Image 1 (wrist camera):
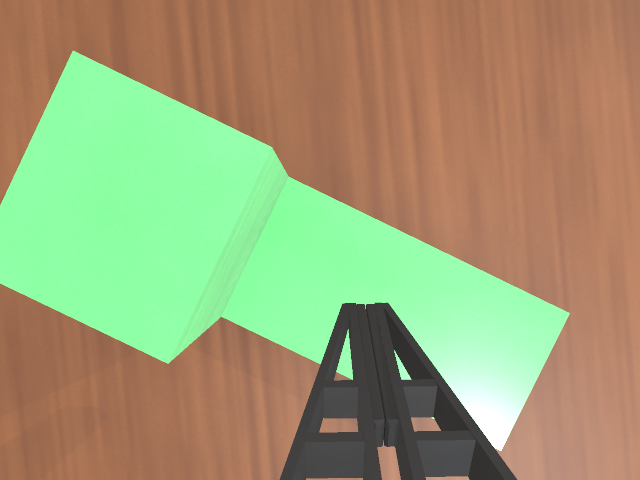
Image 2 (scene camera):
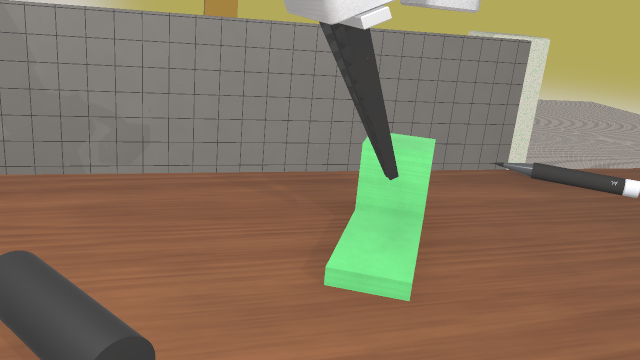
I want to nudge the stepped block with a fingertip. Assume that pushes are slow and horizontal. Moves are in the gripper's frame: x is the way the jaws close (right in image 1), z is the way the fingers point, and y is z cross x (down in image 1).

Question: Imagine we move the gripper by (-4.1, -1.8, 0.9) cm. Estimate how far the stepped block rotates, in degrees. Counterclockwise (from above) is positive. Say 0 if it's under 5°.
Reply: 0
